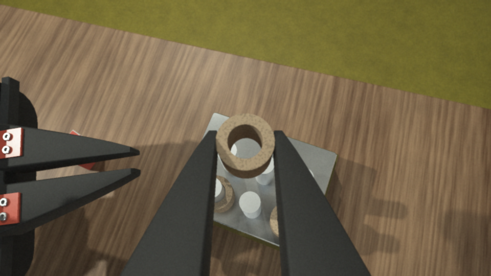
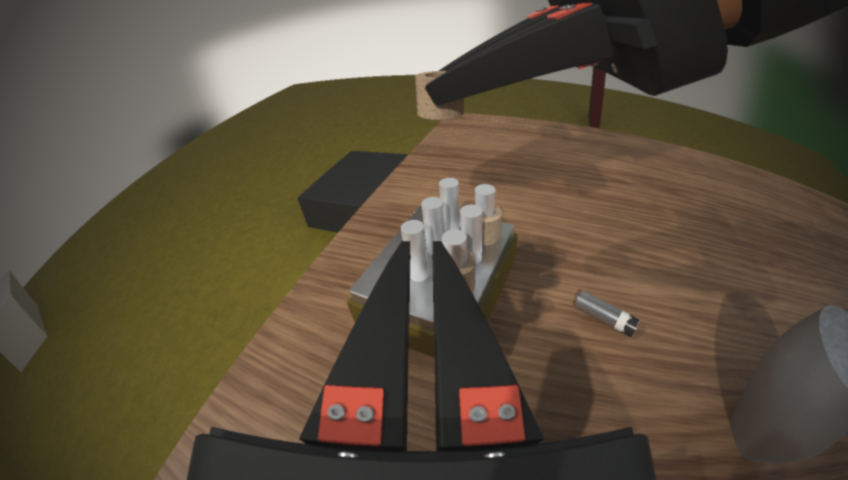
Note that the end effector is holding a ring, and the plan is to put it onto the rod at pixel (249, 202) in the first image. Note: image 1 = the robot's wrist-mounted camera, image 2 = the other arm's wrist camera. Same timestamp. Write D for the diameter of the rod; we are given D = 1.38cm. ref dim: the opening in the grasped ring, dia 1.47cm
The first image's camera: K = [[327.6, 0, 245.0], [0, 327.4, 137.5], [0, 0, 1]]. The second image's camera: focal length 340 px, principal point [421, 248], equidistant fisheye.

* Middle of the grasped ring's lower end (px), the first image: [246, 153]
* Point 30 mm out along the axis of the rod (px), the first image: [247, 194]
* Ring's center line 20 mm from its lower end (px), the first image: [245, 141]
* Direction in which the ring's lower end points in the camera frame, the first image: [0.02, 0.28, 0.96]
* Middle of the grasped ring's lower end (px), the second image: [440, 113]
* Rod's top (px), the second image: [471, 210]
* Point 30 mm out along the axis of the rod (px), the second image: [470, 168]
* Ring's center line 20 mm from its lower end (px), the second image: [439, 76]
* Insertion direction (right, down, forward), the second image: [0.10, 0.75, 0.66]
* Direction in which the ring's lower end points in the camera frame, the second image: [0.05, 0.77, 0.64]
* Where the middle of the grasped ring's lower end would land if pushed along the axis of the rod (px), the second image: [448, 210]
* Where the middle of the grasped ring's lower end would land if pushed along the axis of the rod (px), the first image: [251, 179]

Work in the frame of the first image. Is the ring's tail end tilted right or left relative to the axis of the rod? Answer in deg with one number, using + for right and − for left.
2

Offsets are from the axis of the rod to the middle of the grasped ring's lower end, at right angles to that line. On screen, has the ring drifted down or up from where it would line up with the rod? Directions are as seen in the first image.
Up

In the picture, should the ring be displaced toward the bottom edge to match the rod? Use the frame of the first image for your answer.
Yes

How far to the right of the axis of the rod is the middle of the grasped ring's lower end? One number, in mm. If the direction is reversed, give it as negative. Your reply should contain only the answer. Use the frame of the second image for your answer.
-14

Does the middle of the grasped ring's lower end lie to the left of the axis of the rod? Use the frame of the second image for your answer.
Yes
